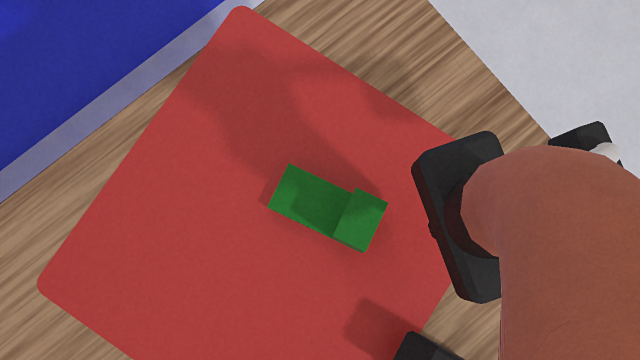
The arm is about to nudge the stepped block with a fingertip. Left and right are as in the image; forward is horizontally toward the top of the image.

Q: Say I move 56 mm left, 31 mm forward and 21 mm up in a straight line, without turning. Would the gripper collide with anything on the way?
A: No.
